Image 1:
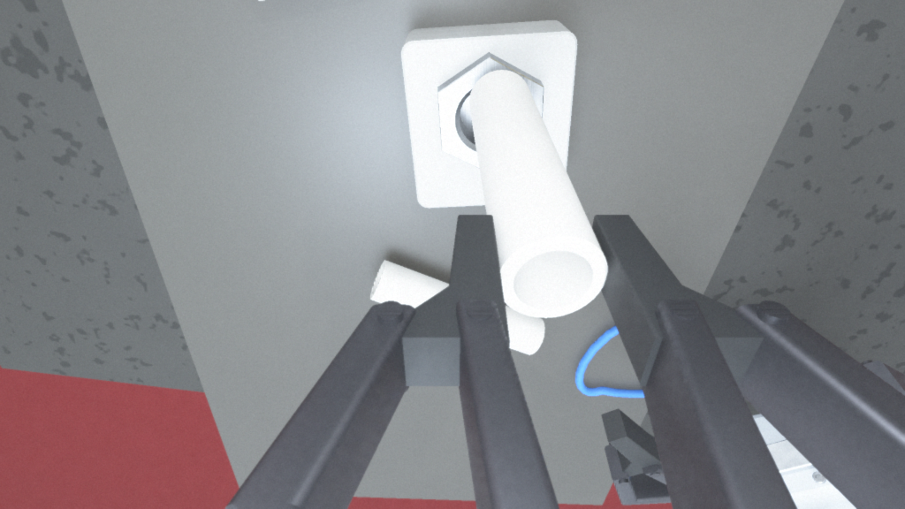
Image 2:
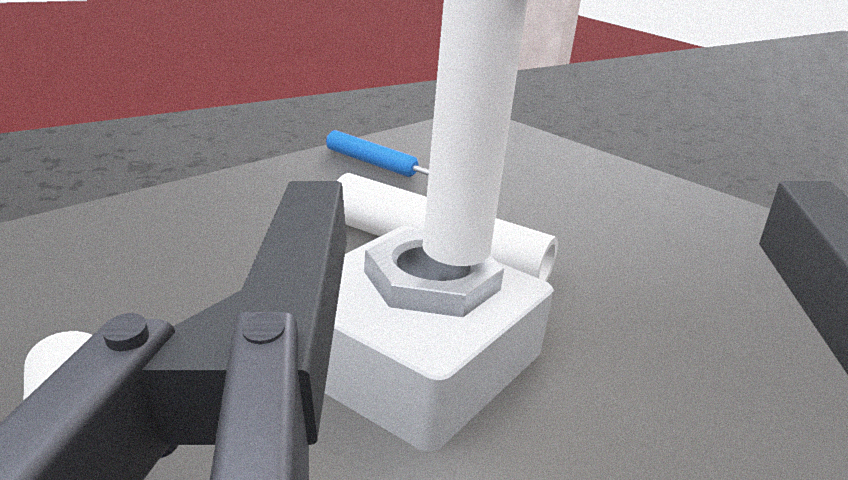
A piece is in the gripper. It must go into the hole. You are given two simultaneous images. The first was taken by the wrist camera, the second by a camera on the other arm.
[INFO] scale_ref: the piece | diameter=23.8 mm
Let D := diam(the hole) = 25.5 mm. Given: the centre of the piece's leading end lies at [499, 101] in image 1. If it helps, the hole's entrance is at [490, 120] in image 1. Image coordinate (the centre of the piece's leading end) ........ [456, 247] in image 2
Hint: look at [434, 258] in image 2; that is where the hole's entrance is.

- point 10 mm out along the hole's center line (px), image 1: [492, 128]
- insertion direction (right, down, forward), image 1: [0.00, -0.57, 0.82]
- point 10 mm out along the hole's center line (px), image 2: [437, 232]
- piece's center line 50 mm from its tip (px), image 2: [472, 111]
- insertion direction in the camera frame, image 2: [-0.09, 0.89, 0.46]
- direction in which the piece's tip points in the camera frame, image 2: [-0.07, 0.85, 0.52]
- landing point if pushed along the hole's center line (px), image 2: [455, 254]
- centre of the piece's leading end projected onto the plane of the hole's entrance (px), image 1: [499, 99]

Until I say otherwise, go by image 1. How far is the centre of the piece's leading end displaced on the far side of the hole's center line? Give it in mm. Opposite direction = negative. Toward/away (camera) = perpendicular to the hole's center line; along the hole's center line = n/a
-7.4

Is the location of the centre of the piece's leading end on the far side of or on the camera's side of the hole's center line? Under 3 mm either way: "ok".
camera's side

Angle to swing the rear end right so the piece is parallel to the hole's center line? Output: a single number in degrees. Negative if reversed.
-1

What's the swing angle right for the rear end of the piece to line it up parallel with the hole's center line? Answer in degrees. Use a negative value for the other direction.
-1

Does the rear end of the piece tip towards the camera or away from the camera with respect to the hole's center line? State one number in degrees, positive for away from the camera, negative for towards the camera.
4

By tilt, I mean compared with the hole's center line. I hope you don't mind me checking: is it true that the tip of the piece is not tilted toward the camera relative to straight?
No

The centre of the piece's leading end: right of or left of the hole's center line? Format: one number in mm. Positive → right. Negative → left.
5.1

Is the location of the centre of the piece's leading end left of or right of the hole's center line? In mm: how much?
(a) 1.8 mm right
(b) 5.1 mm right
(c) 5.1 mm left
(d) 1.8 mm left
b
